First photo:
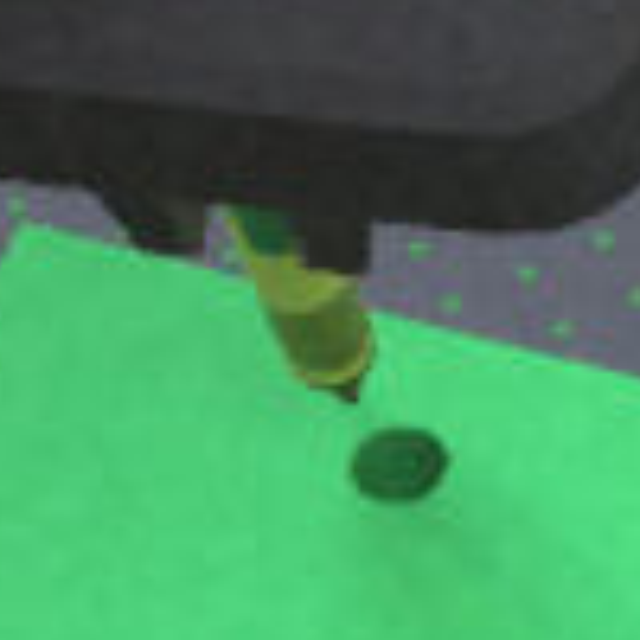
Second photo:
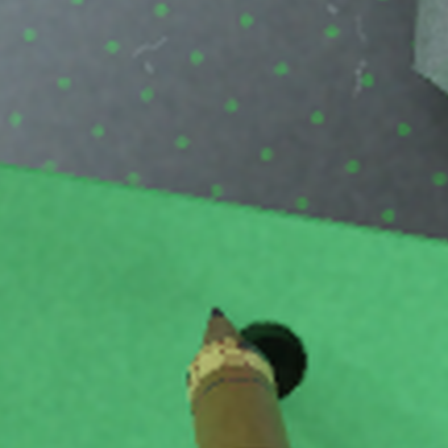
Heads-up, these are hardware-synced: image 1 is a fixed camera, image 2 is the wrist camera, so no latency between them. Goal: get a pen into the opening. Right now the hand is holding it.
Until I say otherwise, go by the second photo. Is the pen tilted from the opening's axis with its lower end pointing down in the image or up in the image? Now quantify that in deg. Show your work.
Lower end at [215, 310]
20 mm back along its center line: [231, 387]
If it were straight, that would be at [205, 298]
The difference has a component of 88.1 px down in the image
At about 11.04 px/mm, that's 88.1 / 11.04 = 8.0 mm
Its upper end leans asin(8.0 / 20) = 24° that way, so its lower end points up in the image
Answer: 24 degrees up
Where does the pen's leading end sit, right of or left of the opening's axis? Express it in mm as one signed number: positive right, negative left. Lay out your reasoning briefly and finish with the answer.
Lower end at [215, 310], opening at [265, 362]
Gap along the axis ≈ 1.2 mm
Pushed straight in, it lands at [216, 311]
Its miss has a component of 49.5 px left
Scale that way ≈ 9.98 px/mm
Offset = 49.5 / 9.98 = 5.0 mm
Answer: -5.0
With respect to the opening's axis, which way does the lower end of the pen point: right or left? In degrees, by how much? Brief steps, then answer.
Lower end at [215, 310]
20 mm back along its center line: [231, 387]
If it were straight, that would be at [205, 298]
The difference has a component of 25.2 px right
At about 11.16 px/mm, that's 25.2 / 11.16 = 2.3 mm
Its upper end leans asin(2.3 / 20) = 7° that way, so its lower end points left
Answer: 7 degrees left
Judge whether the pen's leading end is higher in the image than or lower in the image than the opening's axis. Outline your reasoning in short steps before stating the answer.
Lower end at [215, 310], opening at [265, 362]
Gap along the axis ≈ 1.2 mm
Pushed straight in, it lands at [216, 311]
Its miss has a component of 51.1 px up in the image
Scale that way ≈ 9.86 px/mm
Offset = 51.1 / 9.86 = 5.2 mm
Answer: higher
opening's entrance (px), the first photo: [398, 463]
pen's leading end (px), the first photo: [353, 402]
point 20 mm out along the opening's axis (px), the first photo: [366, 311]
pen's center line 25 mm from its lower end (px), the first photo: [321, 323]
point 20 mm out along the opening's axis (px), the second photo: [261, 356]
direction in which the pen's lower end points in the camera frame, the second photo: [0.03, -0.45, 0.89]
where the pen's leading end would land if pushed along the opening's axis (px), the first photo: [355, 410]
